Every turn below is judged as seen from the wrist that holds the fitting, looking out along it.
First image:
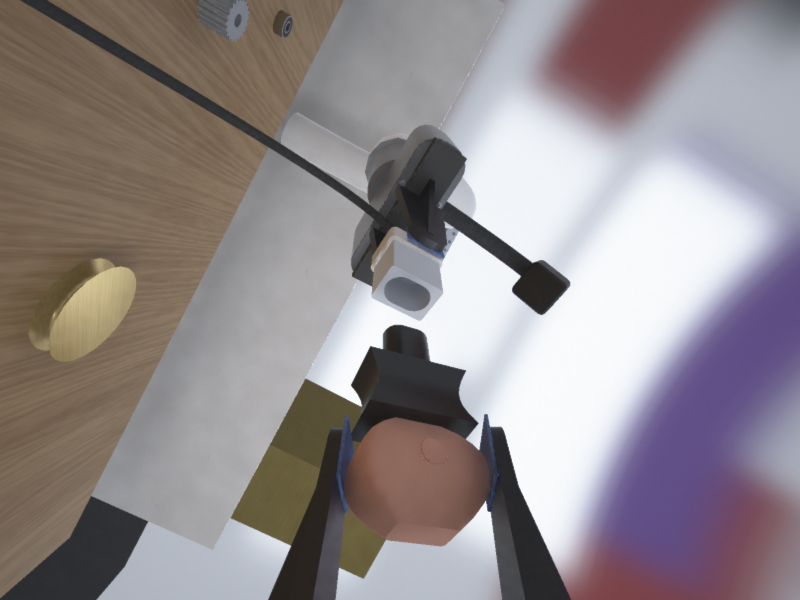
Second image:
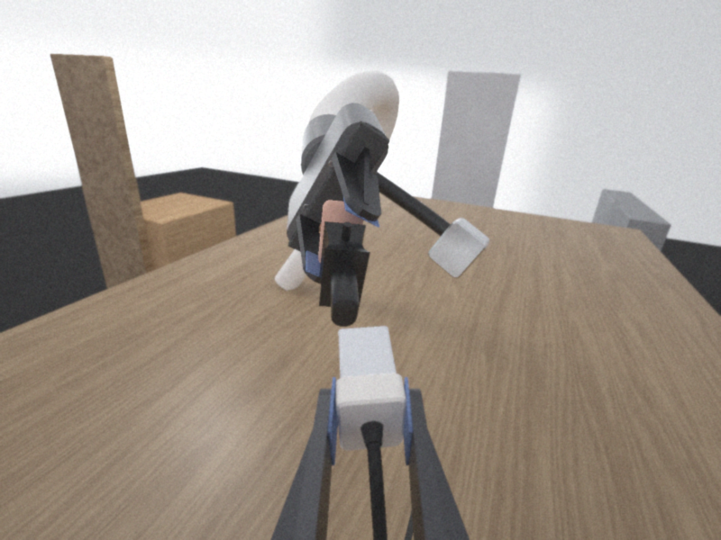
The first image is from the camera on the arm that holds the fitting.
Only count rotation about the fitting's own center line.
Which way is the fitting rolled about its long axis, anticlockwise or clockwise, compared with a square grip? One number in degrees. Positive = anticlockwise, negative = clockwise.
-24
